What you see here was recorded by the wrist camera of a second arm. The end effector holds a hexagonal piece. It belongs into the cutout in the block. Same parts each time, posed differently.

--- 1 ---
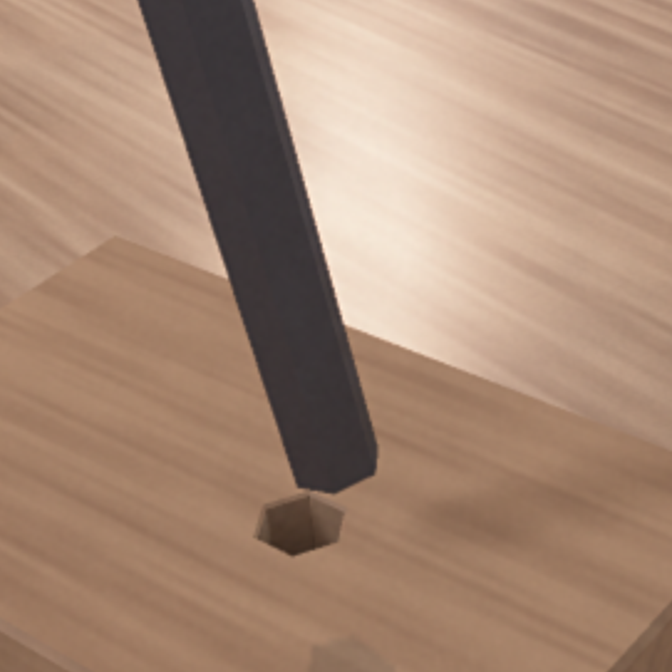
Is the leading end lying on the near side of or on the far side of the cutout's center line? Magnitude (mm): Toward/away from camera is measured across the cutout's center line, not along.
Near side, 3.5 mm
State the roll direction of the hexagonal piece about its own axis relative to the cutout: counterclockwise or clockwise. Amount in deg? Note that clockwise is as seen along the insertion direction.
Counterclockwise, 5°
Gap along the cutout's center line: 9.1 mm

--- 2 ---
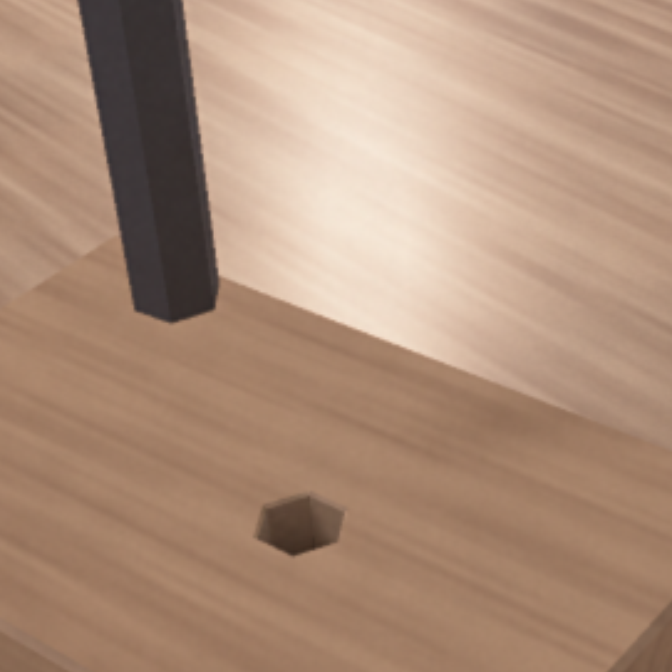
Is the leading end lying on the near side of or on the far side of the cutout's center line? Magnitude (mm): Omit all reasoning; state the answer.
Far side, 10.9 mm
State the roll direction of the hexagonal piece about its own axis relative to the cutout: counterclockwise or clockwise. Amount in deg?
Counterclockwise, 6°
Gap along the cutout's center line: 20.6 mm

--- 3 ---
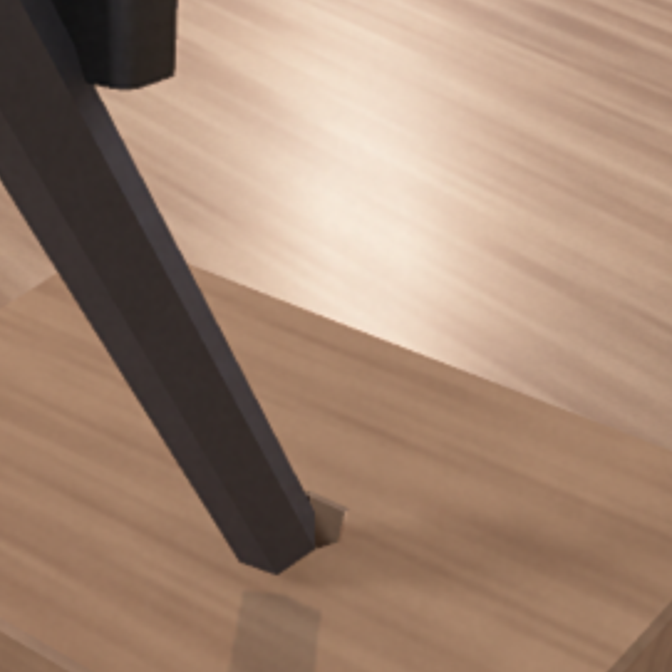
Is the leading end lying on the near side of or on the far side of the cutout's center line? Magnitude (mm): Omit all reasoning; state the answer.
Near side, 5.5 mm
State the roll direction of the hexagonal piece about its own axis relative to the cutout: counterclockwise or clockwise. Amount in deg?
Counterclockwise, 7°
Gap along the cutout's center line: 3.2 mm

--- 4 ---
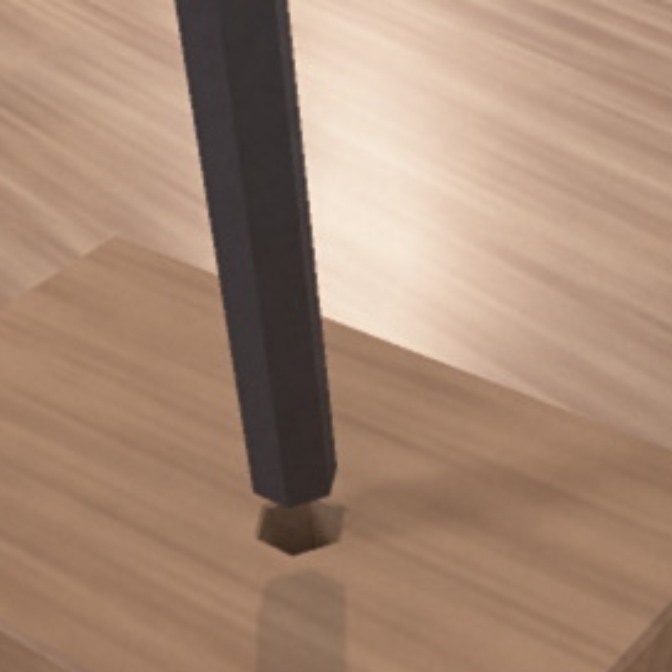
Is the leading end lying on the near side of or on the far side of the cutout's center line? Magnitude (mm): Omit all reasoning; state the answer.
0.0 mm
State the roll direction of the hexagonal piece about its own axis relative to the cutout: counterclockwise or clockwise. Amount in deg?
0°
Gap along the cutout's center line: 5.5 mm

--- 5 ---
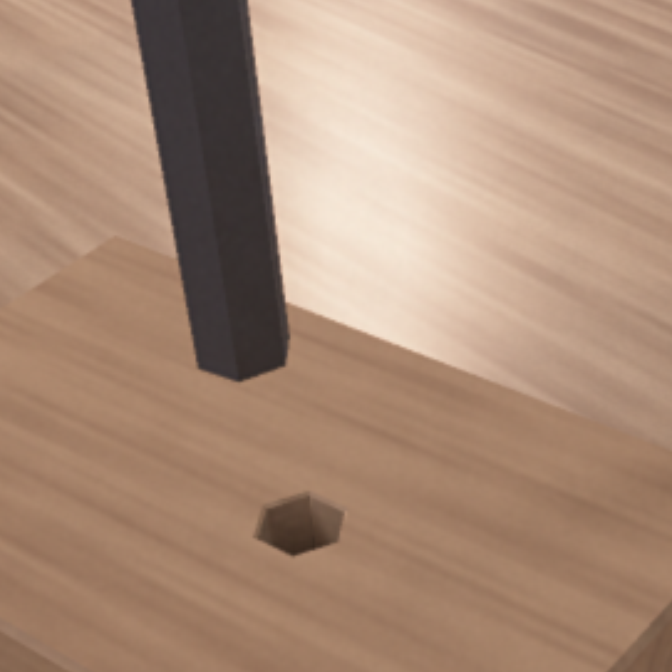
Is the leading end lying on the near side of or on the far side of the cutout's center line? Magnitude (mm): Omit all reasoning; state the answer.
Near side, 4.7 mm
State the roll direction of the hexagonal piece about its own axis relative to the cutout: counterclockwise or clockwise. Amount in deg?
Counterclockwise, 6°
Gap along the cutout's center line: 23.6 mm
